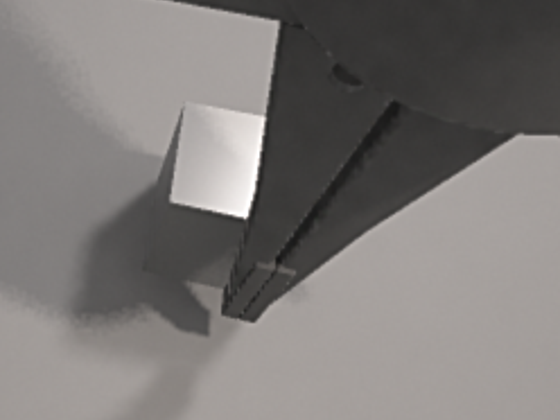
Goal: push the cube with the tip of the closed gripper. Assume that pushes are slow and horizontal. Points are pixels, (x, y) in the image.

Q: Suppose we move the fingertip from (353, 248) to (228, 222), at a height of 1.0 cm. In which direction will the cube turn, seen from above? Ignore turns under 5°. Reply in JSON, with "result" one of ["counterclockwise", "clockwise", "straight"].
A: {"result": "straight"}
